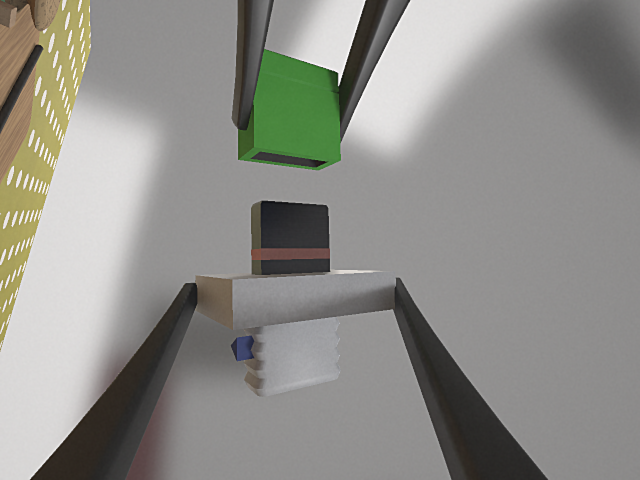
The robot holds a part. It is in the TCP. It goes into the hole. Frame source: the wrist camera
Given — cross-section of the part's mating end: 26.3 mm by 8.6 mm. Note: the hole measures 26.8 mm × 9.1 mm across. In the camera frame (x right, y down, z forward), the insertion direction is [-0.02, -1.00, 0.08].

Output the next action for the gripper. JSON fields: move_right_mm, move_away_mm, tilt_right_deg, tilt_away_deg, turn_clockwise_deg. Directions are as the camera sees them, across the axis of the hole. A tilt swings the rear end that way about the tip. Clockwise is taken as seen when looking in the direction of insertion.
{"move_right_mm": 0.2, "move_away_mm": 0.0, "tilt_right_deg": 0, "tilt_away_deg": 0, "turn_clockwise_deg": 0}

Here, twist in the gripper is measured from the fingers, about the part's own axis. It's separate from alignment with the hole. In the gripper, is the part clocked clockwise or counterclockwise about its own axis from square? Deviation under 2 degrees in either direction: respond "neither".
clockwise

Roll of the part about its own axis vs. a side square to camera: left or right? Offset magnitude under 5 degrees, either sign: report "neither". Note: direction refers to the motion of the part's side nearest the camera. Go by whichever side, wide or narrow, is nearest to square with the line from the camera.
right

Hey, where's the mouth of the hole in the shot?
(290, 160)

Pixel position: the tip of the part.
(290, 204)

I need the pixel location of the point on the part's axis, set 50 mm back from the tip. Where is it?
(293, 349)

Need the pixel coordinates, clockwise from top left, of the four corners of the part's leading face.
(252, 204), (262, 200), (326, 204), (314, 208)

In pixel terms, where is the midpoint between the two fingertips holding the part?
(293, 287)

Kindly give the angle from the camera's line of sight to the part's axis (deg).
80.8 degrees

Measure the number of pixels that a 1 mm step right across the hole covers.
2.8

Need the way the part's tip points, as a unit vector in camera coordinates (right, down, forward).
[-0.02, -1.00, 0.08]

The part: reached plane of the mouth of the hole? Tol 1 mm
no

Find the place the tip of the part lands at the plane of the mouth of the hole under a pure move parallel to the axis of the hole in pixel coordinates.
(289, 160)

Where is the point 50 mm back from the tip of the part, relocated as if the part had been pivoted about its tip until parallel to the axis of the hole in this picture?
(293, 349)
